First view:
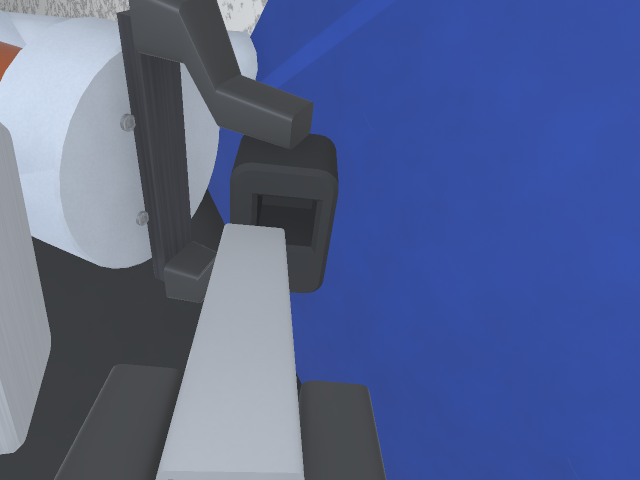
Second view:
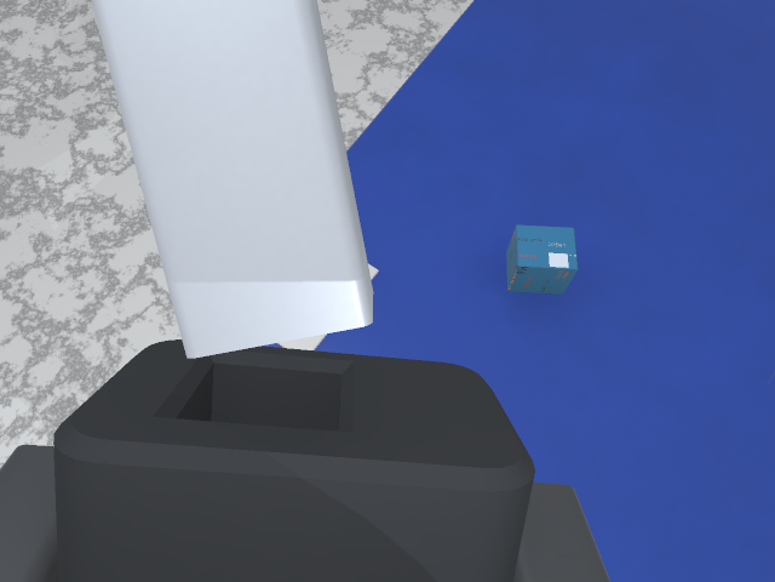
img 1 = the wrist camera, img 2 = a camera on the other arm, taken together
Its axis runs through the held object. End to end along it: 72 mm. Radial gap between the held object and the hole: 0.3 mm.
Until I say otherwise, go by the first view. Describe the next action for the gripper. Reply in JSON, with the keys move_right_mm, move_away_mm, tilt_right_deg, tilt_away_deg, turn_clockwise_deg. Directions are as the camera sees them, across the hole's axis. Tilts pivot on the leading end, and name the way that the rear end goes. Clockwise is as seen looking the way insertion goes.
{"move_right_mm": 7.4, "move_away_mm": -2.9, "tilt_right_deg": -3, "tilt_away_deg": 17, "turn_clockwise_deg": -2}
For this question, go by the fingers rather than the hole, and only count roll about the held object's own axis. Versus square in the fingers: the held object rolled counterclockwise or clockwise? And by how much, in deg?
Counterclockwise, 0.5 deg
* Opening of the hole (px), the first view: (285, 224)
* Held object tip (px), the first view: (252, 253)
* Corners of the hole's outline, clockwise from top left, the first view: (257, 197), (317, 203), (310, 249), (255, 244)
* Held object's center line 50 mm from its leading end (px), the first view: (240, 384)
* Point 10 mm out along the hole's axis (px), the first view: (283, 248)
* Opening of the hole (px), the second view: (269, 384)
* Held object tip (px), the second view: (291, 319)
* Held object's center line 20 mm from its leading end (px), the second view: (240, 90)
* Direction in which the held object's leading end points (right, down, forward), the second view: [0.18, 0.96, 0.19]
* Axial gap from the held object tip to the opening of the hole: 9.9 mm
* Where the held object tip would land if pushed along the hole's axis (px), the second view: (284, 419)
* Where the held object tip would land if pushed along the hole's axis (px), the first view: (256, 229)
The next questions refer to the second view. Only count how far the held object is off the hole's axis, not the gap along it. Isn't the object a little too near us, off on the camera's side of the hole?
Yes
